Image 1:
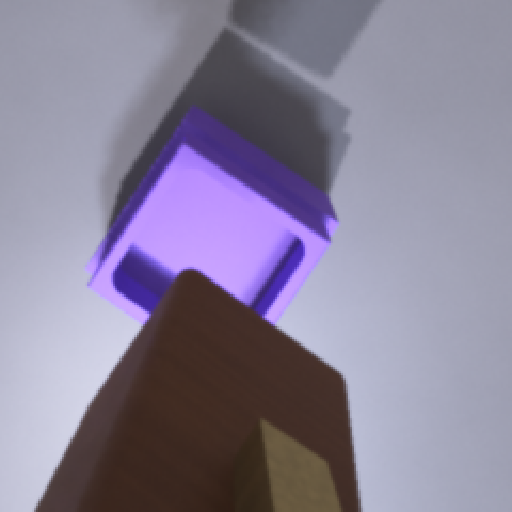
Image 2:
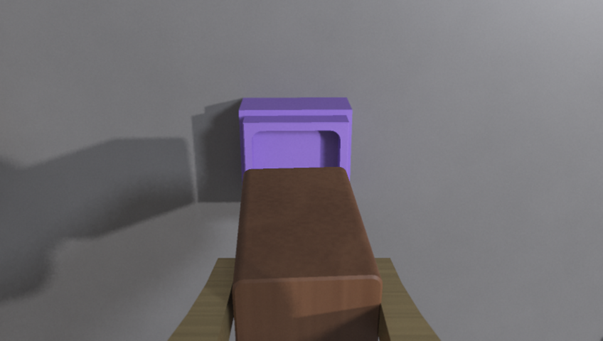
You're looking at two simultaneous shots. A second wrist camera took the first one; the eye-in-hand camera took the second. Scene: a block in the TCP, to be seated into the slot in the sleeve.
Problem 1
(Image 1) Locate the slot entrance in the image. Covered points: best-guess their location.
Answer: (207, 264)
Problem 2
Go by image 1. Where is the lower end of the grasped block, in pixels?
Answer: (214, 397)
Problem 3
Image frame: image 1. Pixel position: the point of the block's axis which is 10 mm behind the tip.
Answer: (203, 447)
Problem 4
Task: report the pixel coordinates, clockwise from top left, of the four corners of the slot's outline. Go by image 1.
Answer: (187, 160), (312, 246), (228, 368), (104, 283)
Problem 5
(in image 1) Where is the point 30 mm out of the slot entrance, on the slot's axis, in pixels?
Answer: (194, 346)
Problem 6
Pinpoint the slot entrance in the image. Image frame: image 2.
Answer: (296, 172)
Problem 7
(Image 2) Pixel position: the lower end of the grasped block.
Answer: (295, 212)
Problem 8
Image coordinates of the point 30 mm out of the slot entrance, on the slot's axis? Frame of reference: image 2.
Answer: (297, 209)
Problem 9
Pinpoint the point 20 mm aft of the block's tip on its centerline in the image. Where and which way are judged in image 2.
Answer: (299, 253)
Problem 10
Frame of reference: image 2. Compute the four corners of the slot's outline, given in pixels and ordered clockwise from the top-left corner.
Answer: (251, 131), (340, 130), (338, 211), (254, 212)
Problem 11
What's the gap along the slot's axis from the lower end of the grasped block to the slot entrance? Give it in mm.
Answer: 40.0 mm
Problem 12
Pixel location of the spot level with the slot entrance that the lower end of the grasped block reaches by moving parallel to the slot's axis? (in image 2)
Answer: (294, 162)
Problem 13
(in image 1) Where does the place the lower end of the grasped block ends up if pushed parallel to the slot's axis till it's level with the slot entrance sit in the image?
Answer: (225, 272)
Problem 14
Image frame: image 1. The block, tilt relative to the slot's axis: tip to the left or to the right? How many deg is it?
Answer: 4° right
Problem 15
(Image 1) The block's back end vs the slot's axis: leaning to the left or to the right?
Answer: left
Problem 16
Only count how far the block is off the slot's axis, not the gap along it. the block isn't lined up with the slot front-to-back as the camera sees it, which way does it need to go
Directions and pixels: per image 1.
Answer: forward, toward the camera
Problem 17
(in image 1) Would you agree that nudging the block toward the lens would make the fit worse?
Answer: No
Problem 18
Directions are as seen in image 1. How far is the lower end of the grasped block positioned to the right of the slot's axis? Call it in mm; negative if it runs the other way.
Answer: 3.8
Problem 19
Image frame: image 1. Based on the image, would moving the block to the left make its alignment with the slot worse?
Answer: No
